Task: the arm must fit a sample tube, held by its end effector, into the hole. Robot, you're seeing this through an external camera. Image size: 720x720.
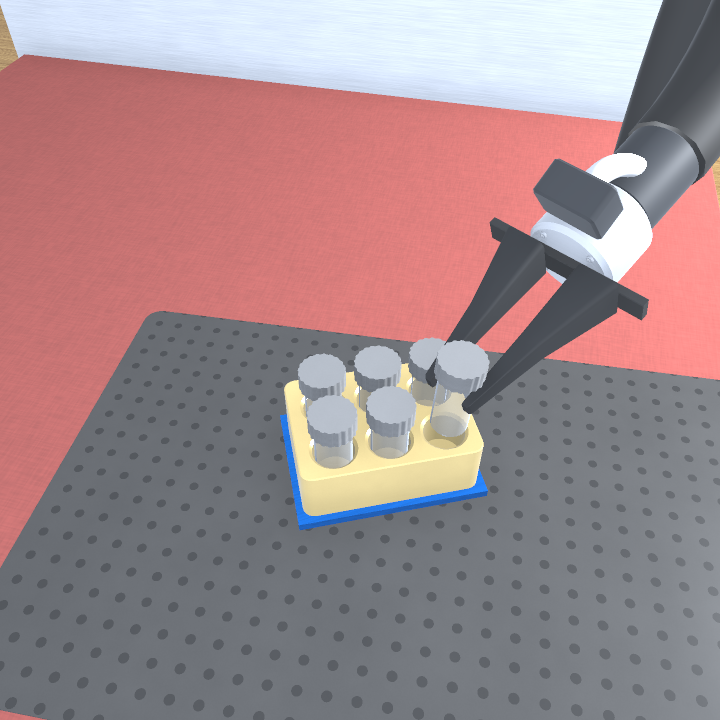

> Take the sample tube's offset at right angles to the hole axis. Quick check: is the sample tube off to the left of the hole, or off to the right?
It's off to the right.
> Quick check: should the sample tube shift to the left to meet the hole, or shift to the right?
It should shift to the left.
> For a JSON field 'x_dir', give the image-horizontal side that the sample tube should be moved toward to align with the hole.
left
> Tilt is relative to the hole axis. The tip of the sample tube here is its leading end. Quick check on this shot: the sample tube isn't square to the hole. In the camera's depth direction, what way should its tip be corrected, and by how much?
Toward the camera, 2°
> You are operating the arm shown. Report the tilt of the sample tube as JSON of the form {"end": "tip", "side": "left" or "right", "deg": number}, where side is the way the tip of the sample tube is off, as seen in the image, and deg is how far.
{"end": "tip", "side": "left", "deg": 3}
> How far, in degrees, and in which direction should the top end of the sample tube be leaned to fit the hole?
3° to the left
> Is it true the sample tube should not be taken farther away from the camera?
Yes
